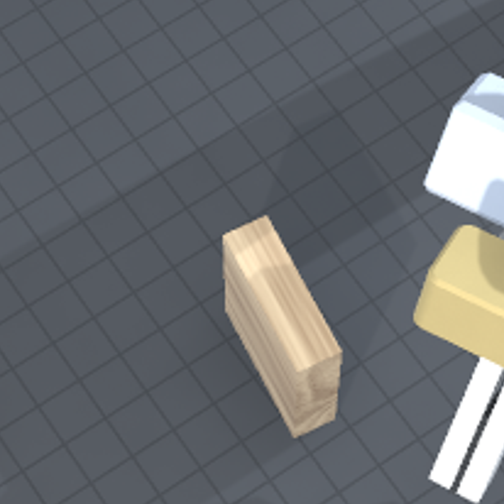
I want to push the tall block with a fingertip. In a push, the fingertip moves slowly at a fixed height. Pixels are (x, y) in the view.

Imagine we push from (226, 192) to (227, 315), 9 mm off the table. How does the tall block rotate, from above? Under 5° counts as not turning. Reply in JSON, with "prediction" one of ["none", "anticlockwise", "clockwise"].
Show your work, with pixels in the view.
In the view, it goes mostly down.
The center of mass is at (280, 329). Projected to the push's height, it's at (279, 355).
The push's line passes left of the center of mass.
Pushing down, left of the center of mass, turns it counterclockwise.
Answer: {"prediction": "anticlockwise"}
